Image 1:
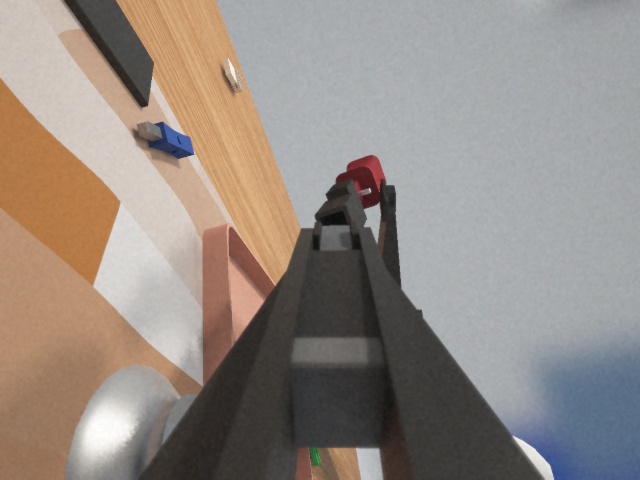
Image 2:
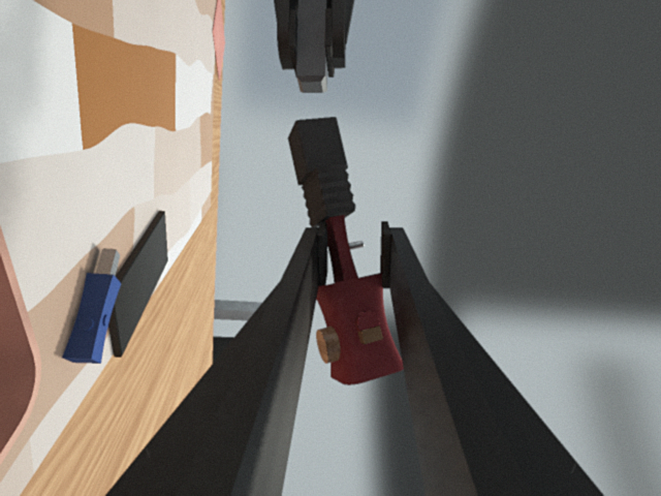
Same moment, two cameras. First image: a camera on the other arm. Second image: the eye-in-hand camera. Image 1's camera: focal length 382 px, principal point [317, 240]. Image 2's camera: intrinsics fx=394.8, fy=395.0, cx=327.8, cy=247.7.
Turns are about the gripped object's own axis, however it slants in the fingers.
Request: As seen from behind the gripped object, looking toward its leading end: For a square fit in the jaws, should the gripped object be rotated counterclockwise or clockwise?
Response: Counterclockwise

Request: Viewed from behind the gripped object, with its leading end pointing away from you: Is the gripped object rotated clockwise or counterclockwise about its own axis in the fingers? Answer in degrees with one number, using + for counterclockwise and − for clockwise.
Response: -20.8
